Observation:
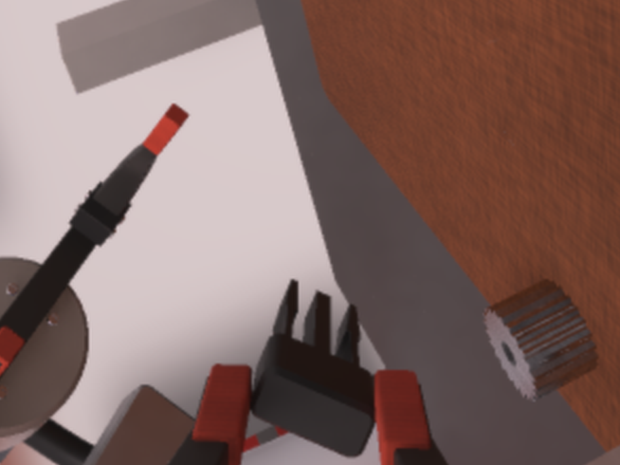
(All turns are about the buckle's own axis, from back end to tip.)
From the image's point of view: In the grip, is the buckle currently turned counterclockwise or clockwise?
Clockwise
